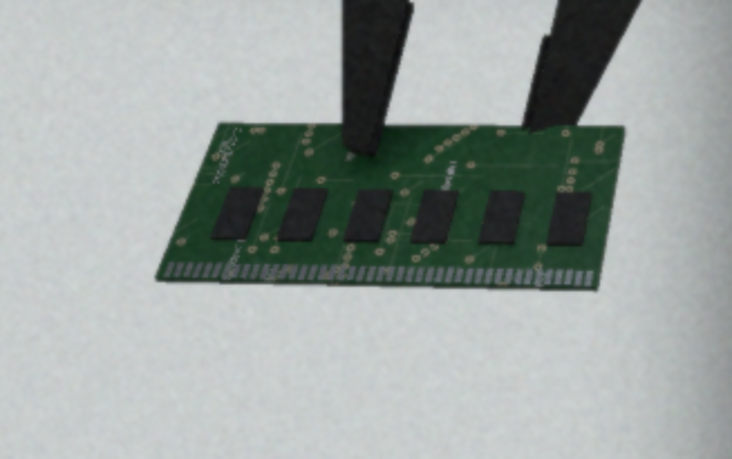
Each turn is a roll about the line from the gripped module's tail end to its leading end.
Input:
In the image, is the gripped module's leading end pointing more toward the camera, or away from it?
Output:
Toward
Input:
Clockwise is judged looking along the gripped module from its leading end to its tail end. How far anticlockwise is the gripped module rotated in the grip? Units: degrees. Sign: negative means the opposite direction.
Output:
20
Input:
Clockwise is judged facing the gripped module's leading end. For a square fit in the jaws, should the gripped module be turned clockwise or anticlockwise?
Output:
Clockwise
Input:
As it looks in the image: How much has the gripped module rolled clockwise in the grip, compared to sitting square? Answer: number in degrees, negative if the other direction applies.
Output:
-20
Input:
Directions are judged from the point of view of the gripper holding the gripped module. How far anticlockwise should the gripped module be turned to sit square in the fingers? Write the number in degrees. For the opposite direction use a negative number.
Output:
20
